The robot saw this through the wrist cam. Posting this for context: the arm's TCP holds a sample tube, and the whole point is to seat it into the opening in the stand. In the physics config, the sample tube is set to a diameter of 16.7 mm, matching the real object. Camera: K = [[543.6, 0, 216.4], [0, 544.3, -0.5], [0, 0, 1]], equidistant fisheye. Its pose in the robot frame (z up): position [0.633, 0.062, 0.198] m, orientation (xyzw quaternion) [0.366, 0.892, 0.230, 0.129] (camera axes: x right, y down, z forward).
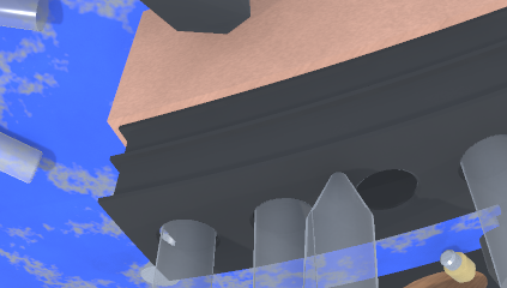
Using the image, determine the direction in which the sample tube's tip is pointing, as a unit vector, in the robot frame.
[-0.05, 0.06, -1.00]

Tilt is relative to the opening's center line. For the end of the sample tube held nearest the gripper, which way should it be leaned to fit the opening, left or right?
right

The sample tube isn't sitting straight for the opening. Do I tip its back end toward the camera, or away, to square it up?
Away

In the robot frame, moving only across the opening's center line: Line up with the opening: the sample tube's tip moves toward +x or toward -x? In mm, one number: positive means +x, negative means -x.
-5.3

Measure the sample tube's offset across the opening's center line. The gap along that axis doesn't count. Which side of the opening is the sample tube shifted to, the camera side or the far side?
The camera side, 11.1 mm.

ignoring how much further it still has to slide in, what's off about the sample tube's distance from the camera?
it's too close

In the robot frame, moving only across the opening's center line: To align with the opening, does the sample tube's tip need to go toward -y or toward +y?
+y
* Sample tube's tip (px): (338, 177)
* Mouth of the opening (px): (387, 192)
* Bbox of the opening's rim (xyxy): [355, 171, 418, 212]
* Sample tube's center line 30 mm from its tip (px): (340, 273)
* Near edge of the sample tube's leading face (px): (337, 172)
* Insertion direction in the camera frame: [0.06, -0.50, 0.86]
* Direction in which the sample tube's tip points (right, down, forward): [0.14, -0.50, 0.86]

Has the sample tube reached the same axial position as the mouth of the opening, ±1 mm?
Yes
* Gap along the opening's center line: 0.3 mm
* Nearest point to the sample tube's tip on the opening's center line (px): (387, 193)
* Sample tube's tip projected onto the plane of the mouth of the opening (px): (338, 176)
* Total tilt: 4°
